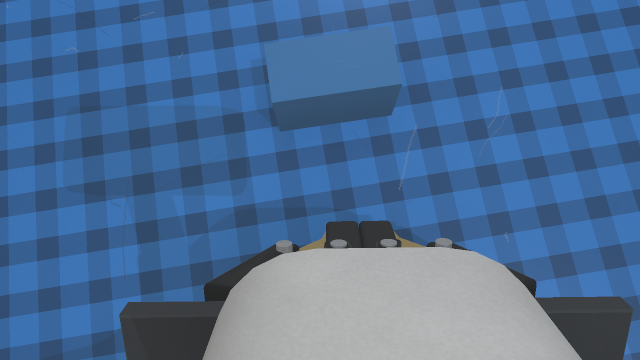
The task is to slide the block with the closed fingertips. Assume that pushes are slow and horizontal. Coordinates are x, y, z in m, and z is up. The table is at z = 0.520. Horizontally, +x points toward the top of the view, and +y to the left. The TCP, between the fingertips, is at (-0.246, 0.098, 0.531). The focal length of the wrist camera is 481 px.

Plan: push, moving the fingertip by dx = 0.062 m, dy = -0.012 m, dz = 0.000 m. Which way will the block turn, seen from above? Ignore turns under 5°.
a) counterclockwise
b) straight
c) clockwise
a

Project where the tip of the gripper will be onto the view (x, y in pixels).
(390, 65)
